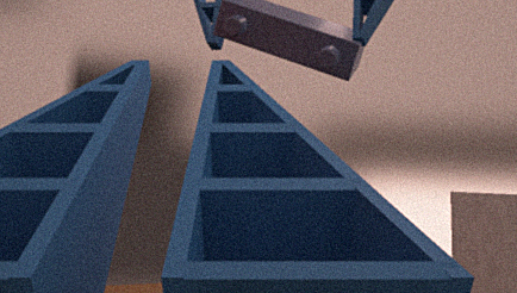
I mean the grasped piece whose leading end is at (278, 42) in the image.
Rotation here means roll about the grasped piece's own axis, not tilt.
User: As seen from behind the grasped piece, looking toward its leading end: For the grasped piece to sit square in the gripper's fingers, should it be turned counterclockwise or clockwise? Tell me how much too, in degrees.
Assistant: 20.3 degrees clockwise
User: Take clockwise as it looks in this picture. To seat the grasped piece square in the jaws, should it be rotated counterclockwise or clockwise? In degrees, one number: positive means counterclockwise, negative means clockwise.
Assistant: +20.3
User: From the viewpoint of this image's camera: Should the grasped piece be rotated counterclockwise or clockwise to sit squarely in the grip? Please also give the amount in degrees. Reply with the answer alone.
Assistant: 20.3 degrees counterclockwise
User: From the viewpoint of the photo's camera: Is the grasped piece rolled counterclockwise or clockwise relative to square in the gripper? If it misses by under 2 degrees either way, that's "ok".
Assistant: Clockwise
